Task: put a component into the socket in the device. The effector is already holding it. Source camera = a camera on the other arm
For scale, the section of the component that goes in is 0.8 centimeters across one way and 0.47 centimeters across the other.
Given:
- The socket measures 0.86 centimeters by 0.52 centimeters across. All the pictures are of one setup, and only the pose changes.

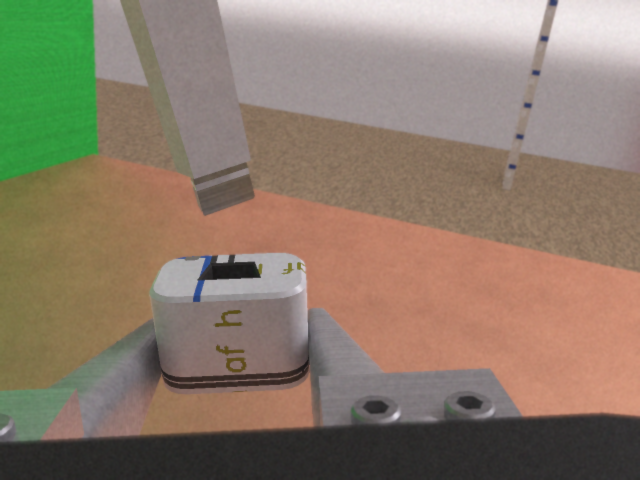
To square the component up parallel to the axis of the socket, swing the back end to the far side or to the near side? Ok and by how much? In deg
3° to the near side
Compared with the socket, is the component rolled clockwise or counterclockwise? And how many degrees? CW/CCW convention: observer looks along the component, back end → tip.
29° counterclockwise
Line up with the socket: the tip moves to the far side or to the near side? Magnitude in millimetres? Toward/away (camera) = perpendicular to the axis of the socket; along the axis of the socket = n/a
0.0 mm
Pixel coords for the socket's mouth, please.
(230, 270)

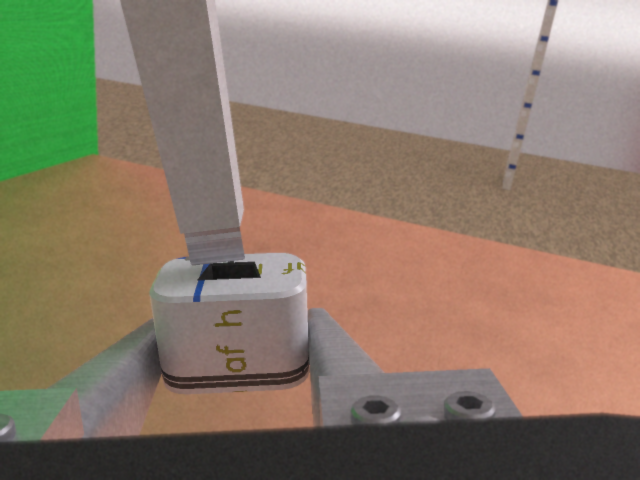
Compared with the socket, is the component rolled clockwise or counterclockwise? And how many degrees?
0°
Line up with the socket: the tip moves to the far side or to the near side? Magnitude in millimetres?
0.8 mm to the near side
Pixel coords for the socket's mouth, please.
(230, 270)

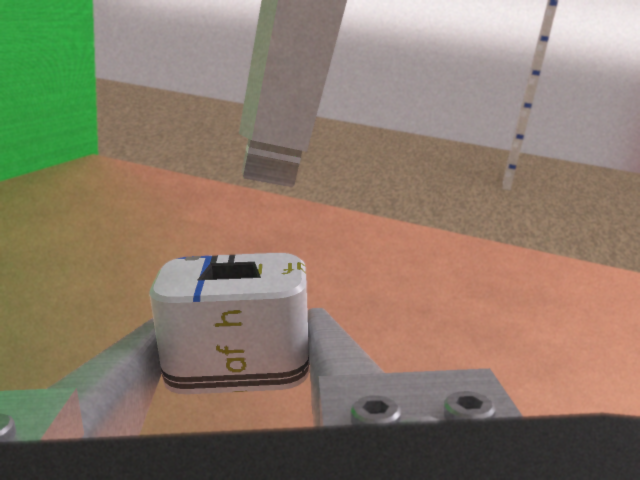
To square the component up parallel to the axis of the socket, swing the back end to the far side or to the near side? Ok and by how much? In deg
8° to the near side
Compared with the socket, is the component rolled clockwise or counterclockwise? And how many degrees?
19° counterclockwise
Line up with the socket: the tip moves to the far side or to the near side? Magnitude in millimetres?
3.8 mm to the near side
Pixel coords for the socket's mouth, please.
(230, 270)

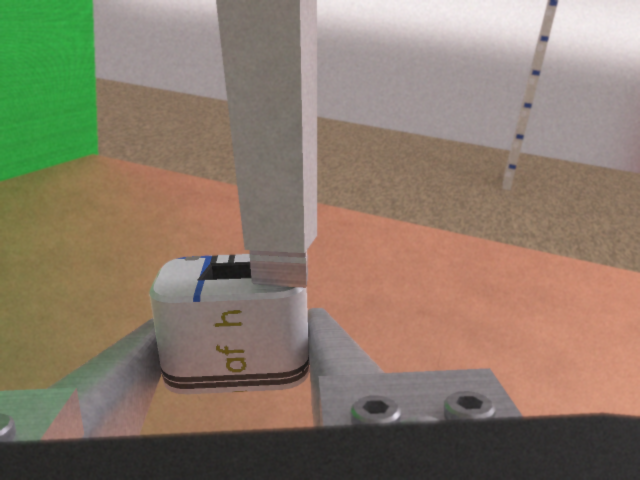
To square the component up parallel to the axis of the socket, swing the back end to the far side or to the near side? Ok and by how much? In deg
4° to the near side
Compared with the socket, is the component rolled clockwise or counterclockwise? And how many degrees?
16° clockwise
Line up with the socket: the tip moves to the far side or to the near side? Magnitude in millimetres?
5.2 mm to the far side
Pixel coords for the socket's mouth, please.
(230, 270)

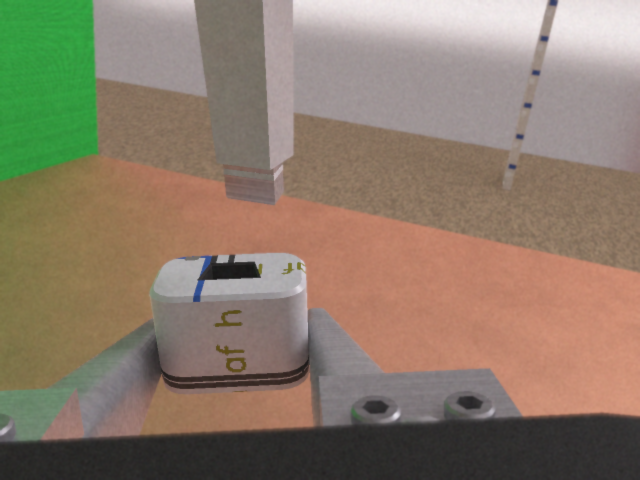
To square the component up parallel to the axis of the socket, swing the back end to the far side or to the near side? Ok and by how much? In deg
3° to the far side
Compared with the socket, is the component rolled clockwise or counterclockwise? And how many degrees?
26° clockwise
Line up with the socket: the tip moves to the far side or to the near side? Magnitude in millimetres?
1.1 mm to the near side
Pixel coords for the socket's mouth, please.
(230, 270)

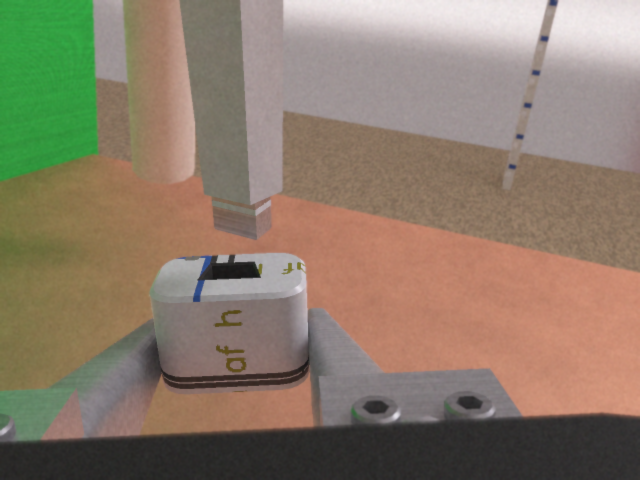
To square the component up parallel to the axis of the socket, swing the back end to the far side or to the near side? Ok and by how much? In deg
0°
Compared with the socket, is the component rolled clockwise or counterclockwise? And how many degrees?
36° clockwise
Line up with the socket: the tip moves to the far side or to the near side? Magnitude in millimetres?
0.4 mm to the far side
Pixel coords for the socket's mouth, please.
(230, 270)

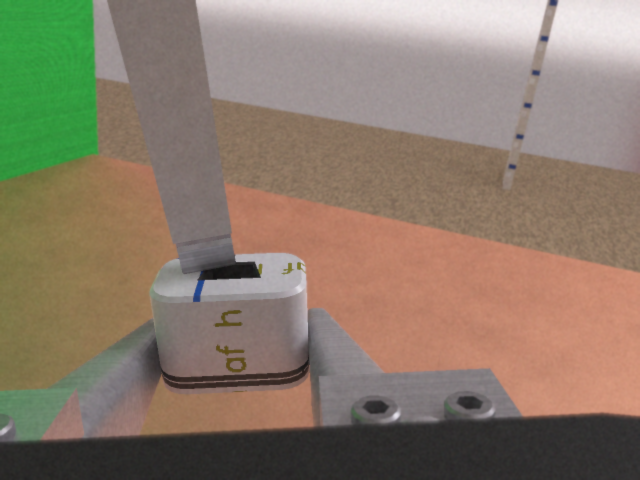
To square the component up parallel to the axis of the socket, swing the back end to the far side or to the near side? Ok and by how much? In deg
1° to the far side
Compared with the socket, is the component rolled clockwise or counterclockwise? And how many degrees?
9° counterclockwise
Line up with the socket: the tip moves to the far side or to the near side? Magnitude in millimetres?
2.3 mm to the near side
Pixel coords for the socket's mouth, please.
(230, 270)

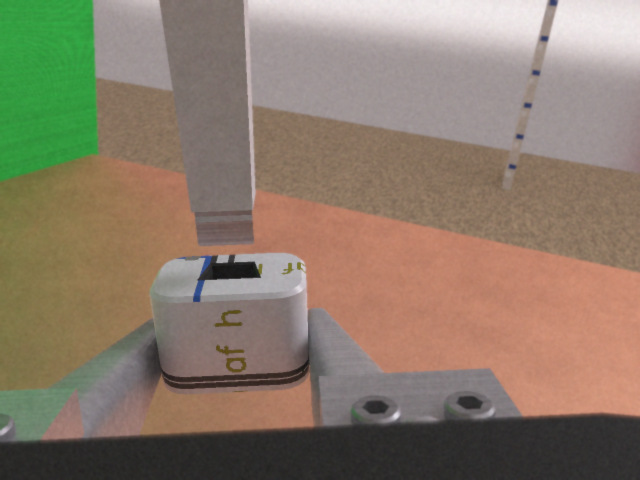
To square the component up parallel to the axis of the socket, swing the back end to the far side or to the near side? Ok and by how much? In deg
0°
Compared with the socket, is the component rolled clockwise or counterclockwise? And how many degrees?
0°
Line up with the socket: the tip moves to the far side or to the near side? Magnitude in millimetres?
0.0 mm
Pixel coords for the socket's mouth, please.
(230, 270)
